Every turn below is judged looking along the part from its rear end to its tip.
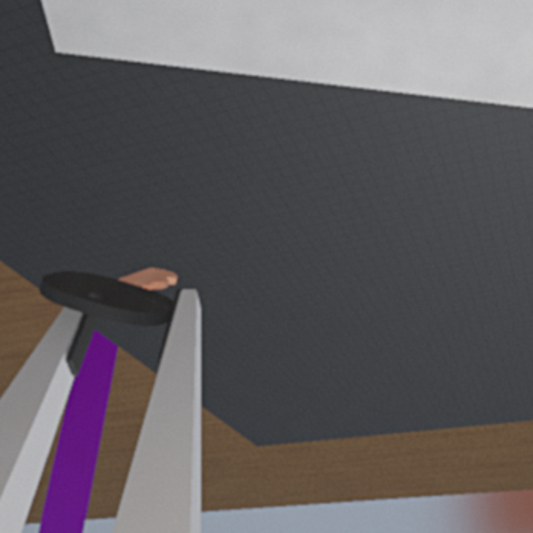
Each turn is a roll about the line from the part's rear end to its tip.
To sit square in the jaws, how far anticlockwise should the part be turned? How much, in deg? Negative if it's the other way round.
17
